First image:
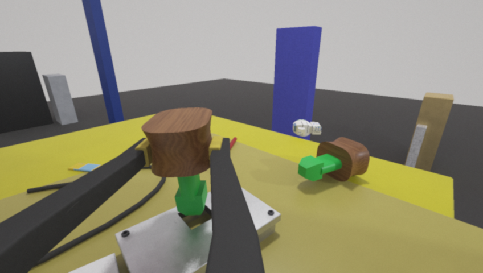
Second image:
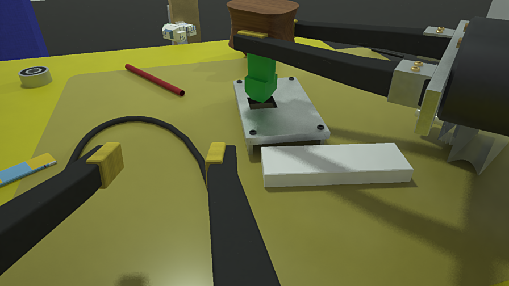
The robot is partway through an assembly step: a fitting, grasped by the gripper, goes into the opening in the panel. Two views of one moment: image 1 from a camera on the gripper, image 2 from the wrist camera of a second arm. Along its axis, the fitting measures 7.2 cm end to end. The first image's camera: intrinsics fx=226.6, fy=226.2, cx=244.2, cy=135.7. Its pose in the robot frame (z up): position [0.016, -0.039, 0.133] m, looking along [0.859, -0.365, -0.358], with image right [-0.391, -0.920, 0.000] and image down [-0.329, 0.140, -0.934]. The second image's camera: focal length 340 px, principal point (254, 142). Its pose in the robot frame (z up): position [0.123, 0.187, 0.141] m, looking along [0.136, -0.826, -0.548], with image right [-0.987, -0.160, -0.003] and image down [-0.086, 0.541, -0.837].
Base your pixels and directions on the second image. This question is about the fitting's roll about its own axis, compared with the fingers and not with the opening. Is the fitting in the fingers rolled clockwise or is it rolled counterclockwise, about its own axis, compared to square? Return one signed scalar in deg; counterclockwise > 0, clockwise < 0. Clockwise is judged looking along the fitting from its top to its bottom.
0

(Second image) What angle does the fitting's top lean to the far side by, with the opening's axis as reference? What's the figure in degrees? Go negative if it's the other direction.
-3
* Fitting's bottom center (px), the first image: (194, 209)
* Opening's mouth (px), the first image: (197, 214)
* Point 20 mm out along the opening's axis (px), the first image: (195, 192)
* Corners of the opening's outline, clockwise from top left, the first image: (177, 213), (202, 202), (216, 215), (191, 229)
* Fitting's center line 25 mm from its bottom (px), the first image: (190, 181)
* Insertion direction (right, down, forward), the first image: [0.00, 0.93, 0.36]
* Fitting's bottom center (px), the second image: (260, 98)
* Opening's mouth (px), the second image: (261, 102)
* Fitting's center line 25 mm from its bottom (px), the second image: (261, 69)
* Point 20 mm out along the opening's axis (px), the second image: (262, 79)
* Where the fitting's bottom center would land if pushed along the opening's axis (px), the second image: (260, 103)
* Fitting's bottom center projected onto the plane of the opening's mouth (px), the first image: (195, 214)

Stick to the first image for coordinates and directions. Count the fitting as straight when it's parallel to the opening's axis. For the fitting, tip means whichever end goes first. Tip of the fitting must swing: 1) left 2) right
1
